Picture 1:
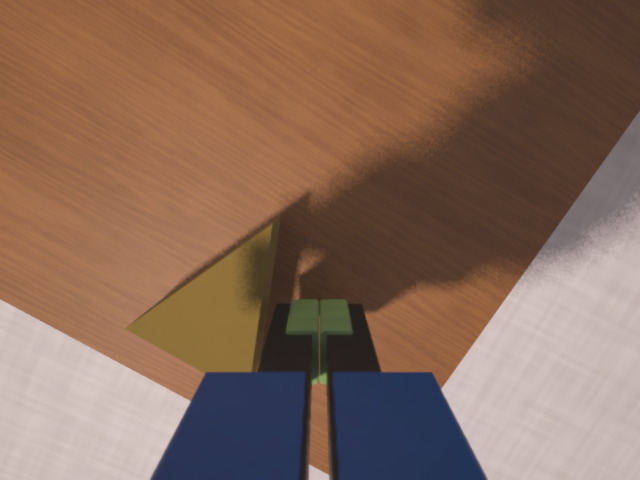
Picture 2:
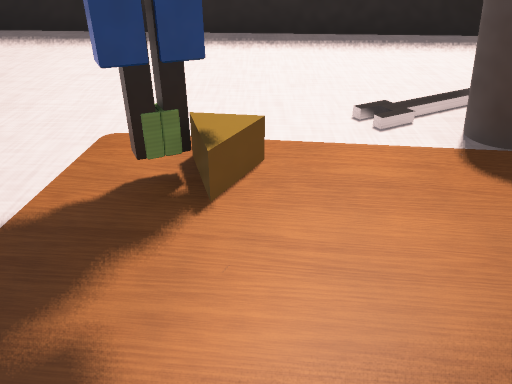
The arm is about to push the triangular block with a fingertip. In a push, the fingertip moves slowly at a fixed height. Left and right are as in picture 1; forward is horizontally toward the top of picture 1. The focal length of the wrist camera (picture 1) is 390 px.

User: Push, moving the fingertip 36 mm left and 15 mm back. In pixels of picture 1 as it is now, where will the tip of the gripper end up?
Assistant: (224, 359)

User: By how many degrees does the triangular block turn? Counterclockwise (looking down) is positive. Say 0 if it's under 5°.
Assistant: -41

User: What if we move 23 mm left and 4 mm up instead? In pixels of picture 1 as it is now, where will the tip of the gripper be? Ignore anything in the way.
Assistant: (257, 326)

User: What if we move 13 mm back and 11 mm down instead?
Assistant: (319, 342)

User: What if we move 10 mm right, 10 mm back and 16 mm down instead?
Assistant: (342, 330)

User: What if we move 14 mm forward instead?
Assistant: (319, 285)

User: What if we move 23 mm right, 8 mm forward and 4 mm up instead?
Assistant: (383, 304)

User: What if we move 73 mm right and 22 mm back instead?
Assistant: (511, 377)

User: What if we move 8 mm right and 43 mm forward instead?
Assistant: (342, 207)
